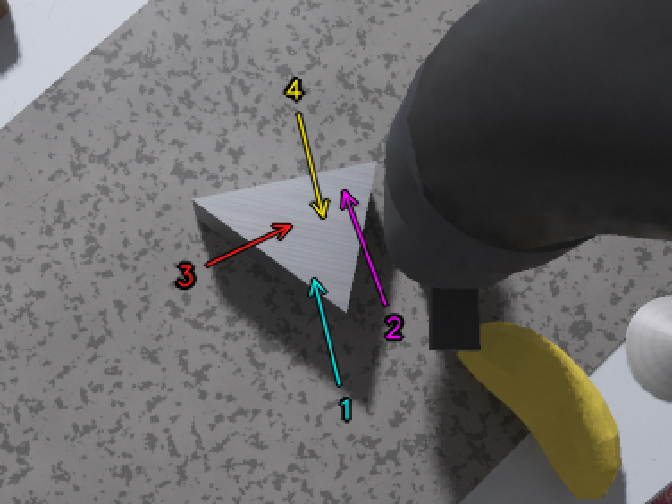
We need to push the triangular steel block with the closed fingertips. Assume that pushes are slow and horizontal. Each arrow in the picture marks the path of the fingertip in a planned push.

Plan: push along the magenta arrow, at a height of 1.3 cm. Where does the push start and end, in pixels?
From [385, 304] to [344, 192]

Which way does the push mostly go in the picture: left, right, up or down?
up

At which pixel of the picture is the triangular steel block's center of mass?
[302, 231]

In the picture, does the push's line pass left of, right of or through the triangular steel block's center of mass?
Right of it

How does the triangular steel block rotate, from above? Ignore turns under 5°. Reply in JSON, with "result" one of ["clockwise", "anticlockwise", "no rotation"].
{"result": "anticlockwise"}
